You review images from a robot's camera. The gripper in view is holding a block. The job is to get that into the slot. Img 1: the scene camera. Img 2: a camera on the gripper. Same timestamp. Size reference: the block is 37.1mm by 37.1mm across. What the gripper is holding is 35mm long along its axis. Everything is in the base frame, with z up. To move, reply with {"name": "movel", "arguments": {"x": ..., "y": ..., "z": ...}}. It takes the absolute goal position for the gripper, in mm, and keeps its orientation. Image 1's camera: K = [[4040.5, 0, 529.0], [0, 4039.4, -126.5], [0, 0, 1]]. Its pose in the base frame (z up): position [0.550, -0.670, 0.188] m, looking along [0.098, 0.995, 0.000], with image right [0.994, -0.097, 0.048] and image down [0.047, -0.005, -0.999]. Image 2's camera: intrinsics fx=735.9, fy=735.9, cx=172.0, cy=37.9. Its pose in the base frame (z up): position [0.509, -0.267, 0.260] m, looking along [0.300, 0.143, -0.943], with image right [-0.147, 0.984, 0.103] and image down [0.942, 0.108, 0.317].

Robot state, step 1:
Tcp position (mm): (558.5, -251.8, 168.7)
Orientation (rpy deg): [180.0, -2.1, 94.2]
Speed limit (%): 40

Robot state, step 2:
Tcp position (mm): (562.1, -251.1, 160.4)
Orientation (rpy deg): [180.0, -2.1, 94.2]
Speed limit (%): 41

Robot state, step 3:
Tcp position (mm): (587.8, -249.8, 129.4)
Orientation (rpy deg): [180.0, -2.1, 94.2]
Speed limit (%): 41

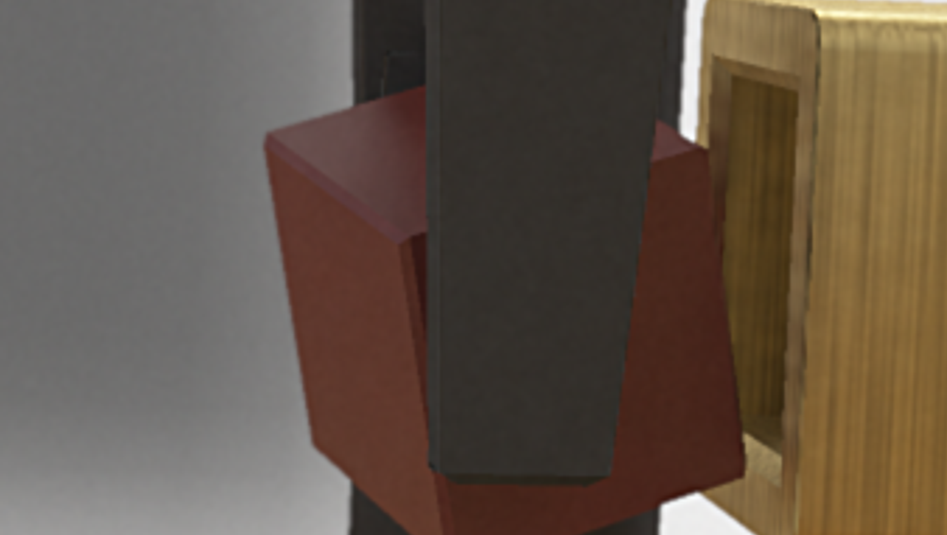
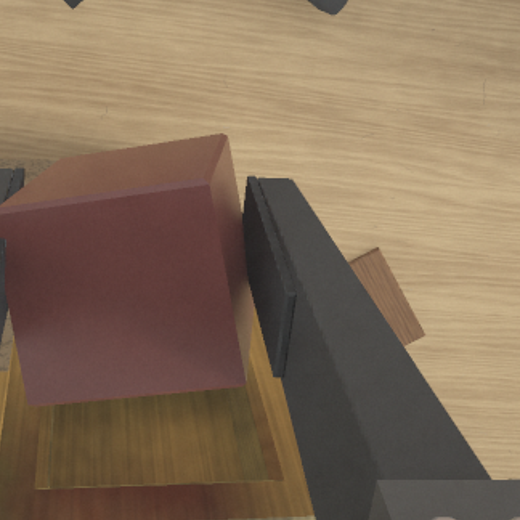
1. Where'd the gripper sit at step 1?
(558.5, -251.8, 168.7)
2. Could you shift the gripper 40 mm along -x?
{"name": "movel", "arguments": {"x": 547.8, "y": -249.8, "z": 129.4}}
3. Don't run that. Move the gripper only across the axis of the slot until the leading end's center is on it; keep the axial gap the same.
{"name": "movel", "arguments": {"x": 587.8, "y": -249.7, "z": 129.2}}
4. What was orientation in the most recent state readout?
[180.0, -2.1, 94.2]
